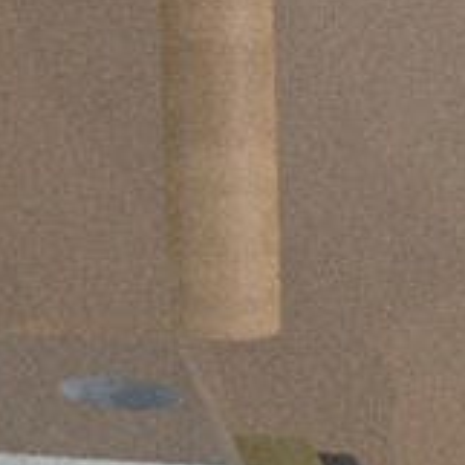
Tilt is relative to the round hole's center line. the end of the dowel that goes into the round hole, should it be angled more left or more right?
left
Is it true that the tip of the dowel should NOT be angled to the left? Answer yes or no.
no
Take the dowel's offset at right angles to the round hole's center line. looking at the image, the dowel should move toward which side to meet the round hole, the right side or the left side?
the left side
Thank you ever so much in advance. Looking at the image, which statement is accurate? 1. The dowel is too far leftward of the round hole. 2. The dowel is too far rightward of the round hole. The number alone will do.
2
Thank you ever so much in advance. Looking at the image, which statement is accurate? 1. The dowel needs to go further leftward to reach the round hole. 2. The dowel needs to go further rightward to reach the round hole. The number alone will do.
1
